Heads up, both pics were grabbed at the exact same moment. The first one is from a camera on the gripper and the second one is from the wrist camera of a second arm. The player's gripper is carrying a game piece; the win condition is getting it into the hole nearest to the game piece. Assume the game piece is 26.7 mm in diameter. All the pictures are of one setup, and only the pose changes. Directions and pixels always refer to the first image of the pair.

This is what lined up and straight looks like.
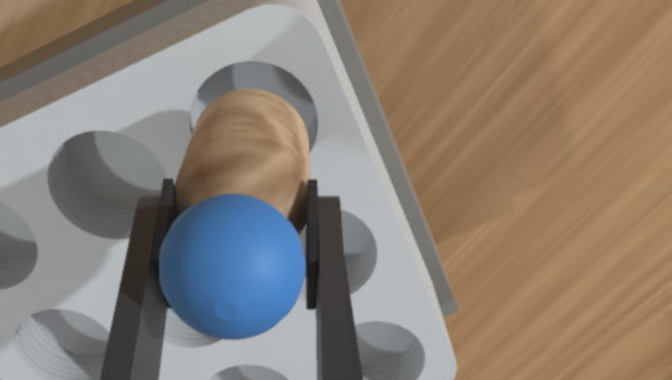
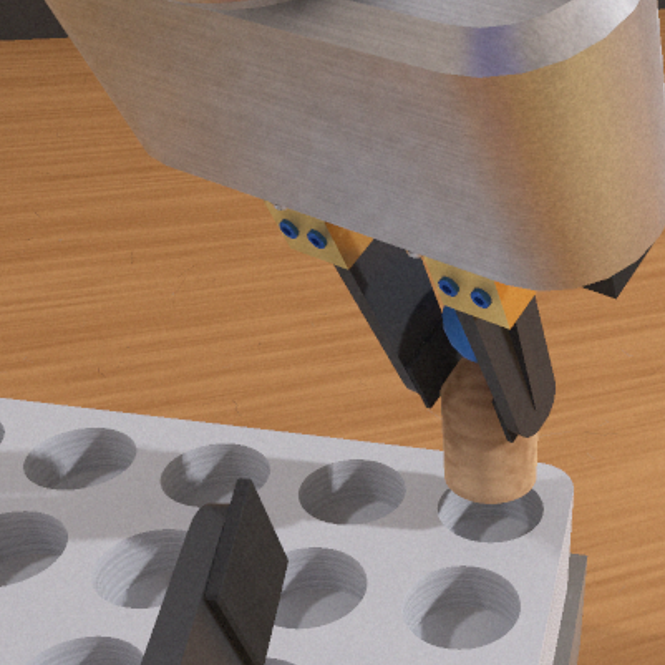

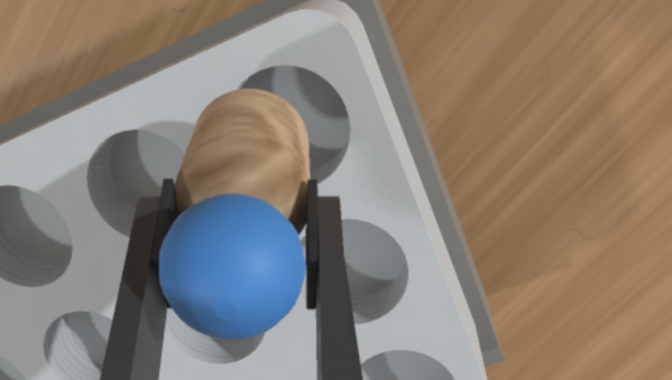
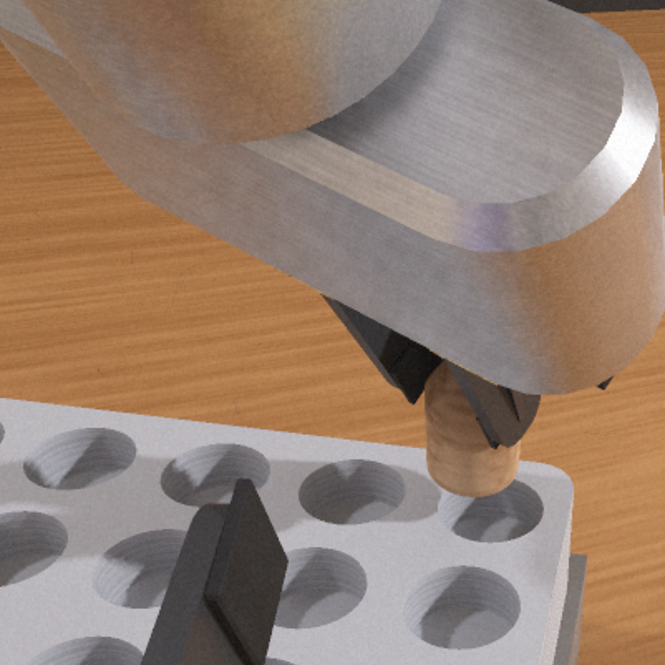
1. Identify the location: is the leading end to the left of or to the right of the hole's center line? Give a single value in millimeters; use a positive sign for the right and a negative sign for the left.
-6.3
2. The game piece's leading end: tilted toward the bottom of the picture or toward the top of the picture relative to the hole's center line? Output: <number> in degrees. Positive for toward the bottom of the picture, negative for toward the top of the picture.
-7.4
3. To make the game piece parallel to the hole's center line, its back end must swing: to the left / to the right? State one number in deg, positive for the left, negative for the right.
7.5
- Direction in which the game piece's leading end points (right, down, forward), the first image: [0.02, -0.53, 0.85]
